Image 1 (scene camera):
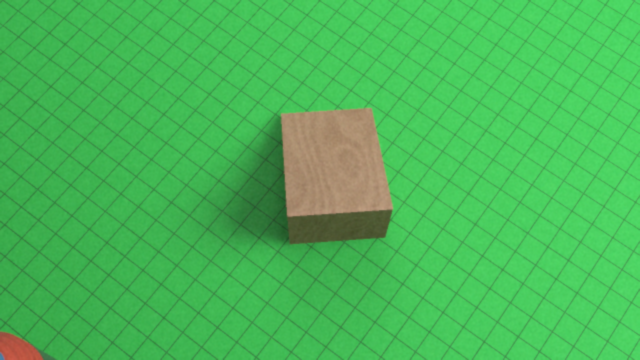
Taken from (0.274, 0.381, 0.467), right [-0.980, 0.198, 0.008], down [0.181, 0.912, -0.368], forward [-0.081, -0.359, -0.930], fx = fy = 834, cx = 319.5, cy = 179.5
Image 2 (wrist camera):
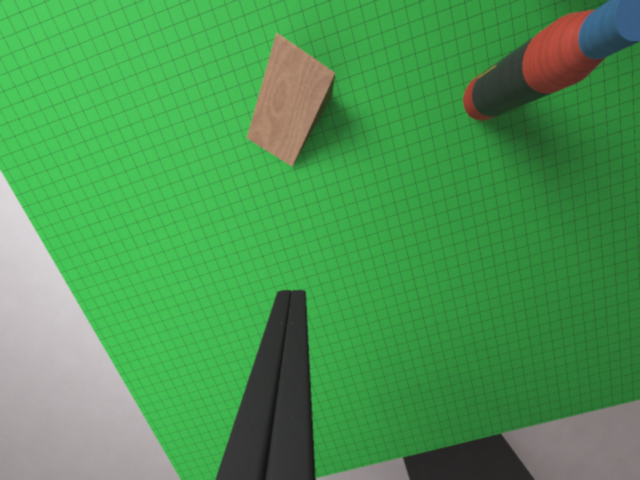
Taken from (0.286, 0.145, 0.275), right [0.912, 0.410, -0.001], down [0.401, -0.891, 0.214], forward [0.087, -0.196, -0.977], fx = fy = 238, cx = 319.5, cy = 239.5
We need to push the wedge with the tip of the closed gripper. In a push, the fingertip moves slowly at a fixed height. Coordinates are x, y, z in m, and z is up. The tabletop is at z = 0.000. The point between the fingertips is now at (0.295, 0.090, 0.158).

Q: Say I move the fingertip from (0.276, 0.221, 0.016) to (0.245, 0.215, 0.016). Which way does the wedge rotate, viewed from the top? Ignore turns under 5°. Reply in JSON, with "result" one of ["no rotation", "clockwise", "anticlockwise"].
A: {"result": "no rotation"}
